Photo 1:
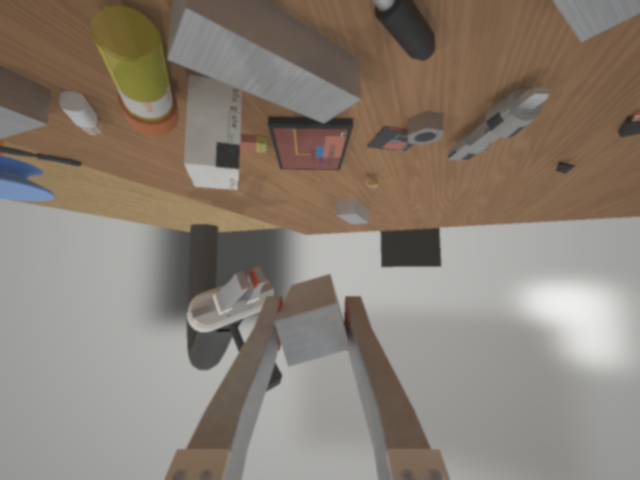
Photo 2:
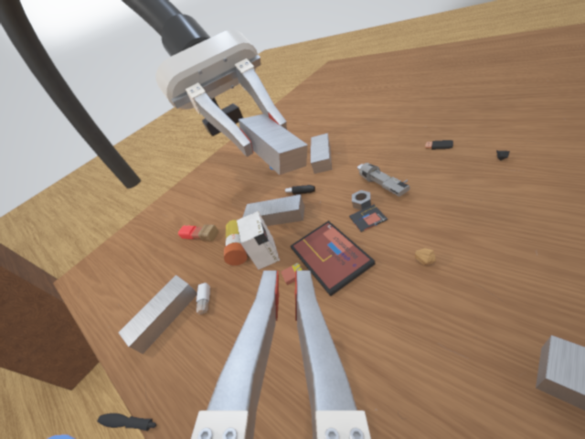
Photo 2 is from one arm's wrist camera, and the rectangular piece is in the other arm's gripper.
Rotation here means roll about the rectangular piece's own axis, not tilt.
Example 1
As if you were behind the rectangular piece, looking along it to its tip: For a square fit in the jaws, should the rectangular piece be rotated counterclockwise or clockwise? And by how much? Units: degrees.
Clockwise, 16°
